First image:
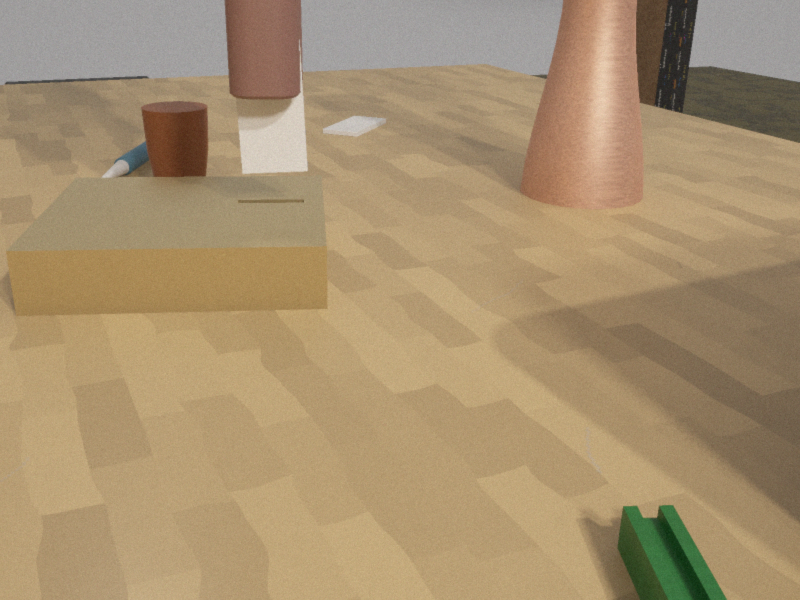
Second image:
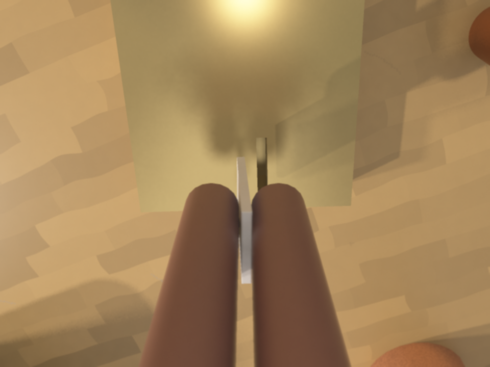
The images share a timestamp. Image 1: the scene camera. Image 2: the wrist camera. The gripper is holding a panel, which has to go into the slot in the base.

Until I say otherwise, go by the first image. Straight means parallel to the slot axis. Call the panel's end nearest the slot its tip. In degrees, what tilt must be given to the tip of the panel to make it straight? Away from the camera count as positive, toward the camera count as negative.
+3°
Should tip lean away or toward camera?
away
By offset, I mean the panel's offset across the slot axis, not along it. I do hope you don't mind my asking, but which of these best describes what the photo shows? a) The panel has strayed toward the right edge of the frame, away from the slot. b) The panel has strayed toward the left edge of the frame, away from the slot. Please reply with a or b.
a
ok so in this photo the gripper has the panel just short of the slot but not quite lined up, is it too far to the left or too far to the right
too far to the right
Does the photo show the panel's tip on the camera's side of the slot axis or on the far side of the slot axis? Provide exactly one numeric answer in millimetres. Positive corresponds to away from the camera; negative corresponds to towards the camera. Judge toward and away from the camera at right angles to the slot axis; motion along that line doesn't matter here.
-7.0
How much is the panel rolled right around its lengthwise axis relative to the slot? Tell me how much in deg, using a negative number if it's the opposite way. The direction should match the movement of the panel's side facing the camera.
-2
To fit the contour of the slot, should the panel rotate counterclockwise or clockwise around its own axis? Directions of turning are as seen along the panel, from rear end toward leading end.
Counterclockwise
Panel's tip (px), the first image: (275, 172)
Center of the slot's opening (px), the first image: (270, 201)
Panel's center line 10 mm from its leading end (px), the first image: (272, 136)
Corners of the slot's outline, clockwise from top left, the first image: (238, 199), (303, 199), (303, 202), (237, 203)
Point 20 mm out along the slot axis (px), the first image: (268, 133)
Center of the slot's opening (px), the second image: (262, 166)
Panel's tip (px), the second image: (240, 185)
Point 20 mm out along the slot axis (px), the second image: (264, 191)
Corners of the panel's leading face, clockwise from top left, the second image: (236, 156), (244, 156), (244, 211), (237, 212)
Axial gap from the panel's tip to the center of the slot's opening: 10.5 mm
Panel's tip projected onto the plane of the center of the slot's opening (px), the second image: (241, 172)
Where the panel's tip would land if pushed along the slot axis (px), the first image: (276, 207)
